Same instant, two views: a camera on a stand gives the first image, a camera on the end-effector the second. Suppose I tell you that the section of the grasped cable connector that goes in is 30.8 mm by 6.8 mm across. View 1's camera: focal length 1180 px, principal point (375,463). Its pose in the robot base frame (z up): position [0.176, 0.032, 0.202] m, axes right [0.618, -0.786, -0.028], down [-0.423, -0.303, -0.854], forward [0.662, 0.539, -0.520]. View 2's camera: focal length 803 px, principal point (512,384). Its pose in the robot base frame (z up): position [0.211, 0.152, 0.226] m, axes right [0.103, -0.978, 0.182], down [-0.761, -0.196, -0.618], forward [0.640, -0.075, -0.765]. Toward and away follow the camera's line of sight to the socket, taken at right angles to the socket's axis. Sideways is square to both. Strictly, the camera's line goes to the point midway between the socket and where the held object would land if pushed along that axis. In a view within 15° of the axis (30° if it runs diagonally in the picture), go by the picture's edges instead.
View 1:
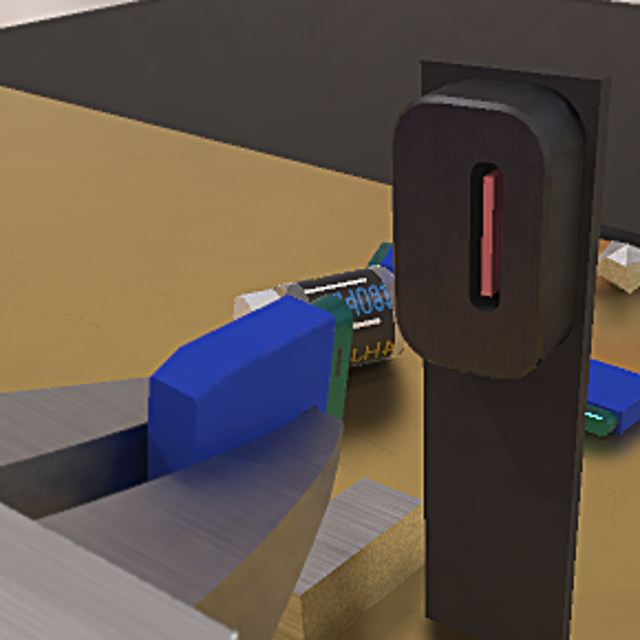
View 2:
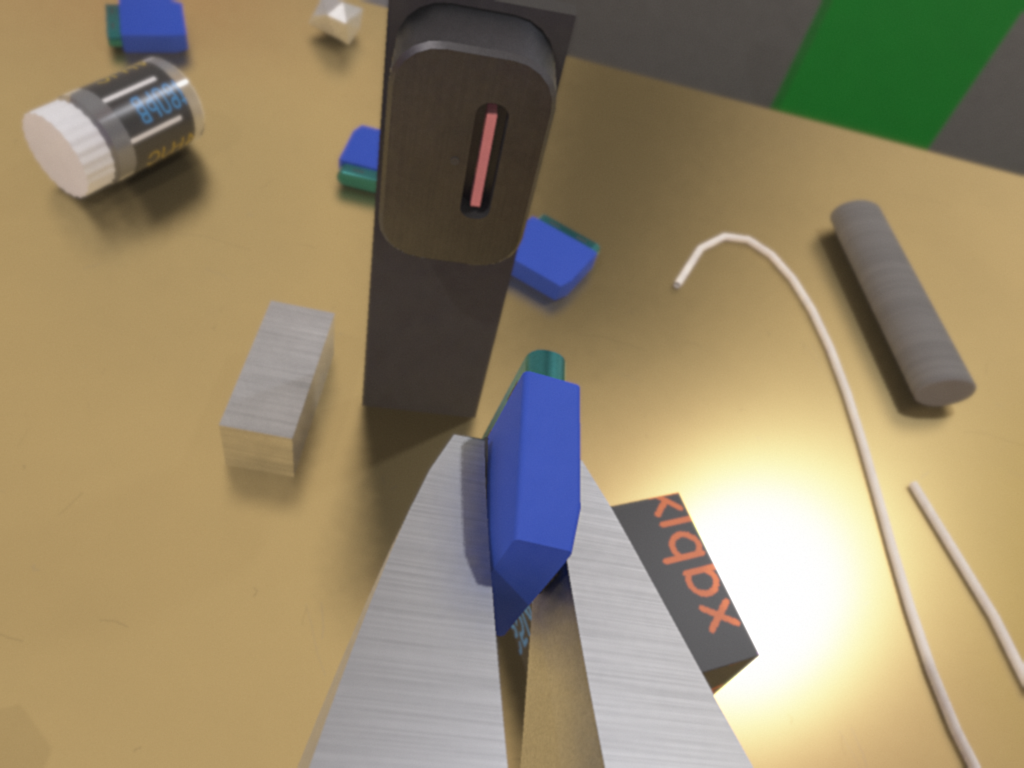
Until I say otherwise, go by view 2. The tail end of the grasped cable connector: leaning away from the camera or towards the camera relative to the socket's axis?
towards

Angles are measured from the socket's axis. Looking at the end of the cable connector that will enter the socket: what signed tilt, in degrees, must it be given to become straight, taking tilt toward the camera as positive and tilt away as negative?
2.4°

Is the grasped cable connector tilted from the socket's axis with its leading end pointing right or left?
right

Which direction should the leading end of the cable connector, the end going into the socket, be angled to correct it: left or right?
left

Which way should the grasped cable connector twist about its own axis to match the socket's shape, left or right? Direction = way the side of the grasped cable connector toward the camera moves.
left

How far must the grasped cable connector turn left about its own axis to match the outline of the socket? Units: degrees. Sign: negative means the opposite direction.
8.8

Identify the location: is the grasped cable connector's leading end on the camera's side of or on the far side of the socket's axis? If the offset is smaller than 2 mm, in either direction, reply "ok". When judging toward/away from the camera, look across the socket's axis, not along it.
ok
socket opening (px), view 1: (485,239)
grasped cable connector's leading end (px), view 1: (328,385)
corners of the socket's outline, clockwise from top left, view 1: (470,159), (503,165), (499,314), (468,307)
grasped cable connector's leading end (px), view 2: (519,407)
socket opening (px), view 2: (483,164)
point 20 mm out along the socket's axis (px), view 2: (481,222)
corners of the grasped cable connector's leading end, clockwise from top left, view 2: (531,344), (571,355), (508,459), (474,451)
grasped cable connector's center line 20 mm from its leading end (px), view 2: (513,505)
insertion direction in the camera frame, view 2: [0.00, -0.78, 0.63]
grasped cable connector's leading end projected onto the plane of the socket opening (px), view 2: (517,170)
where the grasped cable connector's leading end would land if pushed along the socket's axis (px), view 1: (521,245)

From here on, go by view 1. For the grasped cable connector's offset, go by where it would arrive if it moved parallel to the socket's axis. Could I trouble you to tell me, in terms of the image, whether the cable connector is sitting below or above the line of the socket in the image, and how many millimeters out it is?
Below, 5.1 mm

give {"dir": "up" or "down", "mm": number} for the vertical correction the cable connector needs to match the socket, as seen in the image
{"dir": "up", "mm": 5.1}
